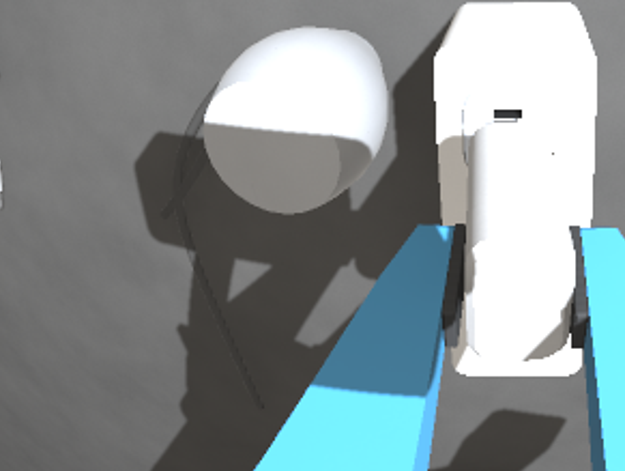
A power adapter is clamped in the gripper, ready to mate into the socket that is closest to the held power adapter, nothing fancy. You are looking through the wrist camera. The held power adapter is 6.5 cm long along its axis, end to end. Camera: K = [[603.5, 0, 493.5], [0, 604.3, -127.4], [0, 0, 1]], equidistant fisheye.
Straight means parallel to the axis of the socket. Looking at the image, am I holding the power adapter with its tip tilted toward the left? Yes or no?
Yes
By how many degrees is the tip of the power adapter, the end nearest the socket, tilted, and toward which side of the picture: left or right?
4° to the left
